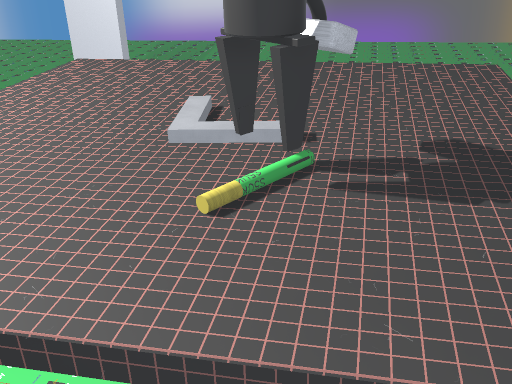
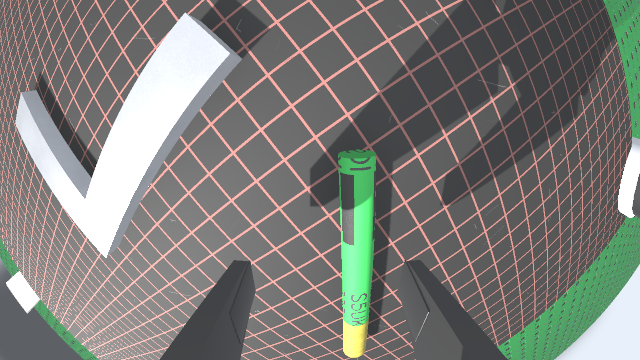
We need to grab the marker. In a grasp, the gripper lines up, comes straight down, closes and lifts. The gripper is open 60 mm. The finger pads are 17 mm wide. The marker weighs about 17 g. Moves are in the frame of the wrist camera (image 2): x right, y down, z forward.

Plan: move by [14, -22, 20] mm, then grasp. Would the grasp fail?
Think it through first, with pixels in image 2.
Open fingertips: [292, 216] and [418, 215]
Their height above the table: 8 mm
Way in: clear.
The fingers overlap it by 8 mm from their tips.
Width at the pads: 17 mm
Once gripped, the pads press on it head-on.
Weight: about 17 g
Center of mass: [357, 282], 41 mm horizontally from the middle of where it's gripped
The pads can hold that.
Answer: No.
